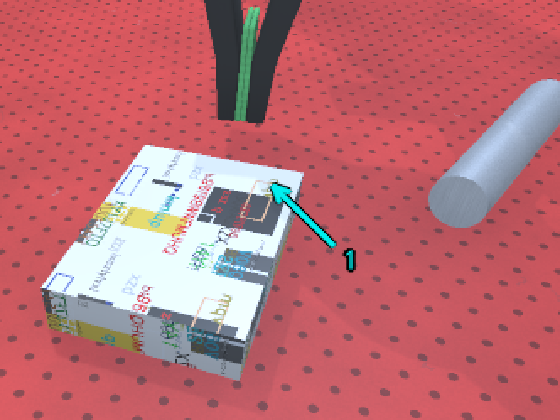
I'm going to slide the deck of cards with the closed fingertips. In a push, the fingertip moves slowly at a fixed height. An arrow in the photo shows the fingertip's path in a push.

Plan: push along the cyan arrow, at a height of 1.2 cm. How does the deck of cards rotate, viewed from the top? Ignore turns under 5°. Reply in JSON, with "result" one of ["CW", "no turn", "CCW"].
{"result": "CCW"}
